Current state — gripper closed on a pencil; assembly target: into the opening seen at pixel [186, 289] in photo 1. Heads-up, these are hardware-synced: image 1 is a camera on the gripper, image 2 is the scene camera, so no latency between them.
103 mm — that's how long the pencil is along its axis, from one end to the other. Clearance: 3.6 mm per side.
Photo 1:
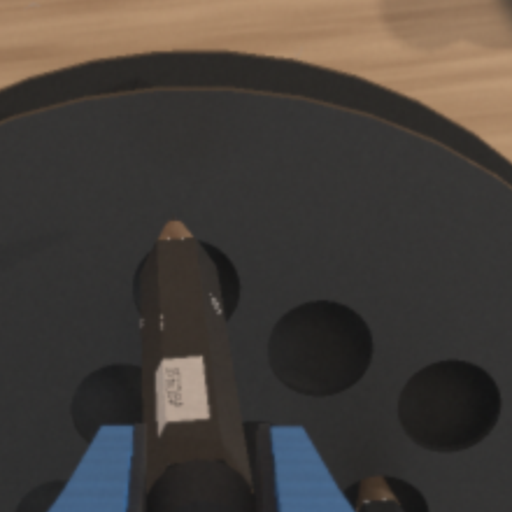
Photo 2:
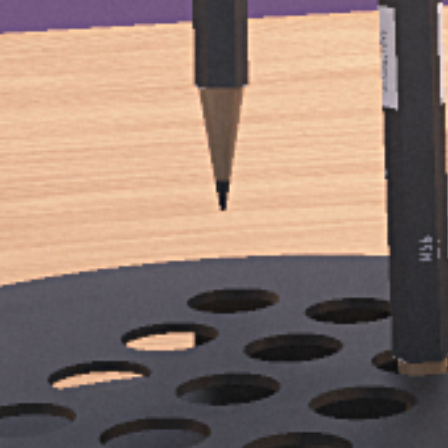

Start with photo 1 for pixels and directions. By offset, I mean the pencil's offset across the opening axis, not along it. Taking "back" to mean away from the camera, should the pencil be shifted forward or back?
back

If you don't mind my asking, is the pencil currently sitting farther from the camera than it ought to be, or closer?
closer

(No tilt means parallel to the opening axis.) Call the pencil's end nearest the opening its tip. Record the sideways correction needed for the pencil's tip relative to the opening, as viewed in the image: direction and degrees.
Right, 2°

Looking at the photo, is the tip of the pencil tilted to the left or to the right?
To the left.

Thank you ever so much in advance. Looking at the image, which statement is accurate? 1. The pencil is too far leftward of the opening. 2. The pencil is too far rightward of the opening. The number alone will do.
1

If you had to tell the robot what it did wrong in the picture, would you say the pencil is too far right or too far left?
I'd say it's too far left.

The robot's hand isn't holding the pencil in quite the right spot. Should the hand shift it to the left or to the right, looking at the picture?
It should shift it to the right.

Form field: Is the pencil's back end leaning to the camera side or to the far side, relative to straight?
The back end leans 3° to the camera side.
